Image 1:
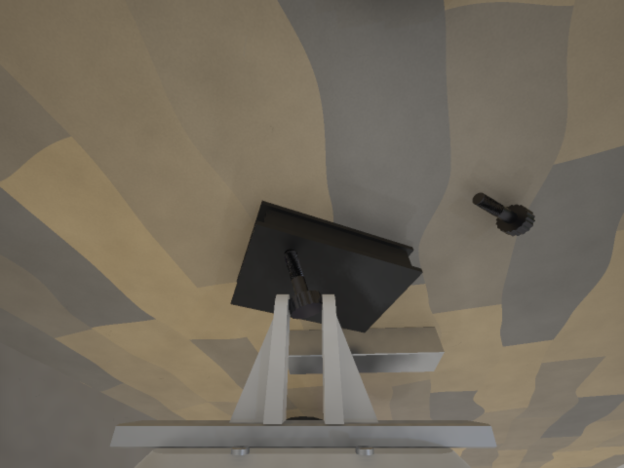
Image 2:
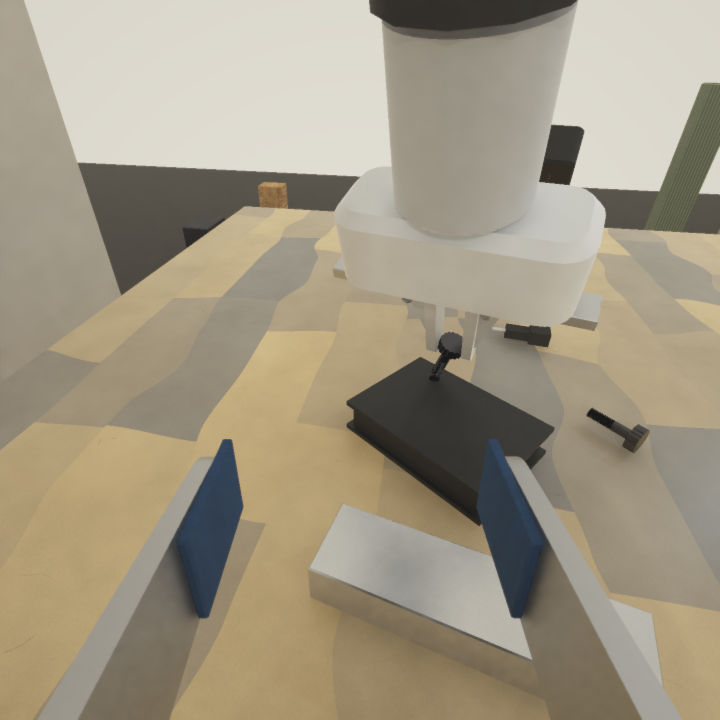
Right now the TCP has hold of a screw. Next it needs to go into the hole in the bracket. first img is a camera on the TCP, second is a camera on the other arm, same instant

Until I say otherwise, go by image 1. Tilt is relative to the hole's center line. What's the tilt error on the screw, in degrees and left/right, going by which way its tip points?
18° left

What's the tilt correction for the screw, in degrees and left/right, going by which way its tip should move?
18° right

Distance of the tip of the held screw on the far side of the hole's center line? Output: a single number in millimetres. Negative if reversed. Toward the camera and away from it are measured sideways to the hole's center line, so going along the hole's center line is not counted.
-2

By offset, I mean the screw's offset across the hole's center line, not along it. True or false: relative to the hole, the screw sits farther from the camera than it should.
False

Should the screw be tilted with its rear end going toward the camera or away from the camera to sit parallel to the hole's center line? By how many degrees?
11 degrees toward

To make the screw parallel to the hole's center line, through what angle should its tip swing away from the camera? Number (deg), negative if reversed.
11

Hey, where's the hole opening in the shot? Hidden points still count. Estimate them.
(290, 254)

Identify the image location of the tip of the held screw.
(290, 254)

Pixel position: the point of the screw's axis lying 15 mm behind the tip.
(298, 282)

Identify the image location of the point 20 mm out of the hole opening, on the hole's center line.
(288, 287)

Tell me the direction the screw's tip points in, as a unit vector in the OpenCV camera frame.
[-0.29, -0.77, 0.57]

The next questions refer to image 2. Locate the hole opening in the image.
(434, 378)

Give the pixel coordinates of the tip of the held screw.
(435, 373)

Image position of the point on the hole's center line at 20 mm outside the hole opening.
(438, 349)

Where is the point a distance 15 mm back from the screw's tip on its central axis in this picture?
(444, 357)

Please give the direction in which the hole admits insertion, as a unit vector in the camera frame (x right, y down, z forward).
[-0.02, 0.82, 0.57]

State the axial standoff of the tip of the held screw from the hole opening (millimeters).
2

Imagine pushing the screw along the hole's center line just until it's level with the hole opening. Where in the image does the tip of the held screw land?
(435, 376)

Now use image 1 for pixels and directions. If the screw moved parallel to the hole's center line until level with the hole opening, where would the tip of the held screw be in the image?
(290, 250)

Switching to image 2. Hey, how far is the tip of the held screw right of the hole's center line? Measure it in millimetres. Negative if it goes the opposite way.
0

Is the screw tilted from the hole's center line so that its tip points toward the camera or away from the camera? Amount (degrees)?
16 degrees away

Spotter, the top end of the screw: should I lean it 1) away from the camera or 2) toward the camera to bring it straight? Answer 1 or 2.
1
